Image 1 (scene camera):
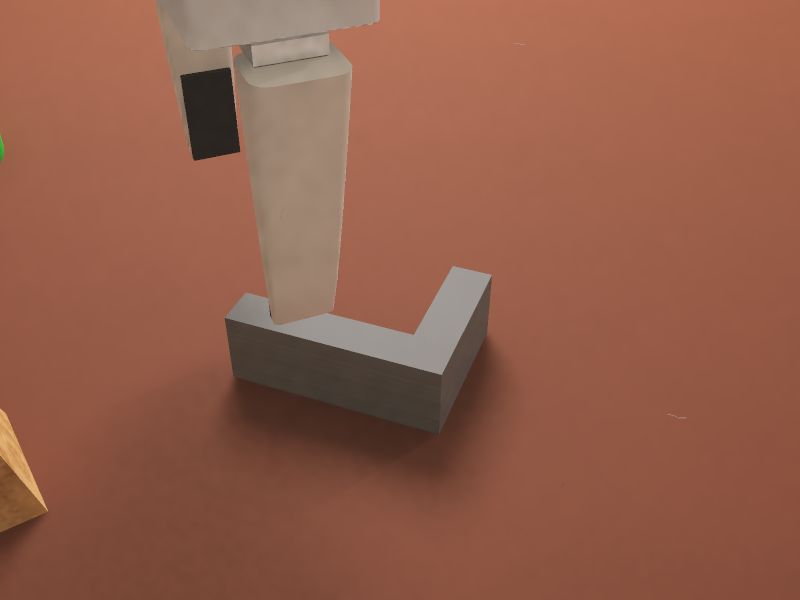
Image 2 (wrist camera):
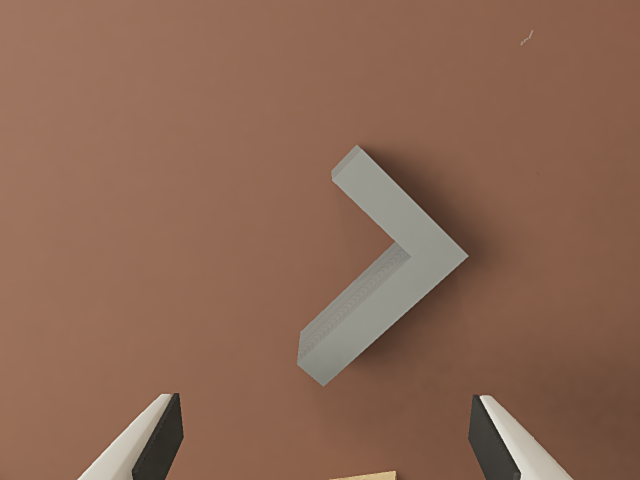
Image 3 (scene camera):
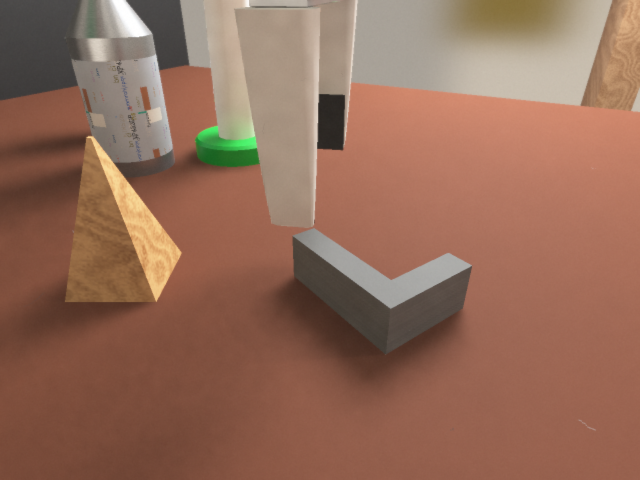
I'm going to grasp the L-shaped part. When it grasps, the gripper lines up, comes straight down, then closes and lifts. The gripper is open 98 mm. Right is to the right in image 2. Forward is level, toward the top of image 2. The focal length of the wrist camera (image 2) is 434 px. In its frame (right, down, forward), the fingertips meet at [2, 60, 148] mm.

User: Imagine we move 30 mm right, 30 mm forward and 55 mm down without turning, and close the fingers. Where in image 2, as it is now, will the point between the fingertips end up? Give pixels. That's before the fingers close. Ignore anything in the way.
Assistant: [393, 276]

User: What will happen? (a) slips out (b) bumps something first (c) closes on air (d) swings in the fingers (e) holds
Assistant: e

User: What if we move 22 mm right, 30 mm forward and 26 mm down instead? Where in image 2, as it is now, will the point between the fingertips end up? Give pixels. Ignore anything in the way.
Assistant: [382, 302]

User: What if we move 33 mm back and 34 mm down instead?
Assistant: [325, 429]
